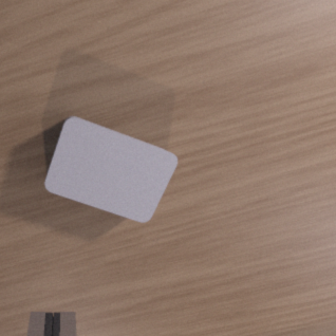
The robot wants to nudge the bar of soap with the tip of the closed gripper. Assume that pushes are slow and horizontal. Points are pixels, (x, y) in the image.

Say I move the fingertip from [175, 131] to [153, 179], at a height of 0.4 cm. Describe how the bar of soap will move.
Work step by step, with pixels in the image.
In the image, it goes mostly down.
The center of mass is at [107, 169].
The push's line passes right of the center of mass.
Pushing down, right of the center of mass, turns it clockwise.
Answer: It slides, and turns clockwise by about 25° (seen from above).
